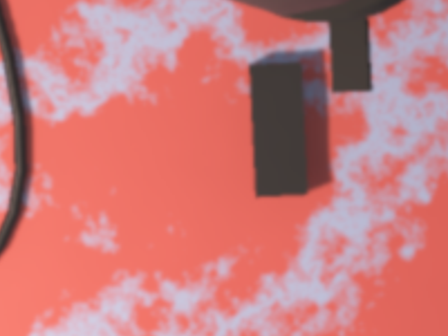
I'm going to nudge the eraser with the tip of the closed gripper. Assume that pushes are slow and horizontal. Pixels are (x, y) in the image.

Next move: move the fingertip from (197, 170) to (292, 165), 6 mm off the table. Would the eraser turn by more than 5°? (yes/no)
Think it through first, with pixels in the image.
In the image, it goes mostly right.
The center of mass is at (278, 128).
The push's line passes below the center of mass.
Pushing right, below the center of mass, turns it counterclockwise.
Answer: yes
